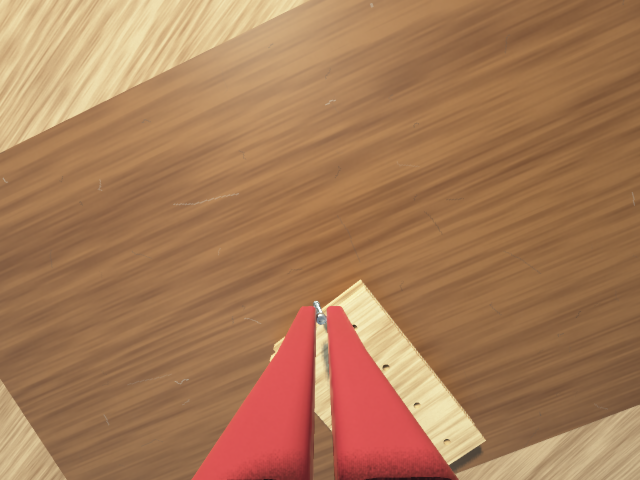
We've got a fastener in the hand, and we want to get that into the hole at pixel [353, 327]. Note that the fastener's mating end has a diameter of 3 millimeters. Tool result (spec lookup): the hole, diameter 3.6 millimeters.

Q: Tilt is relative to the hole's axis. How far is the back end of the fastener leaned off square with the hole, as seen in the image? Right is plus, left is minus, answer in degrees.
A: 8°
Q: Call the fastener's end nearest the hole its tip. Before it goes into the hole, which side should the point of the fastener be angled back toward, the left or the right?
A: It should be angled back toward the right.
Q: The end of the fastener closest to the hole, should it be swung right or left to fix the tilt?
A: It should be swung right.
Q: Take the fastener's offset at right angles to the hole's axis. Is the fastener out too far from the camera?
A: No
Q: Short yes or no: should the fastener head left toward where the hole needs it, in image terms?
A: No
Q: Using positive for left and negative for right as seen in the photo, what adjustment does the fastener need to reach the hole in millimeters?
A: -16.4 mm
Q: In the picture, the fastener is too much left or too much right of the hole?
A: Too much left
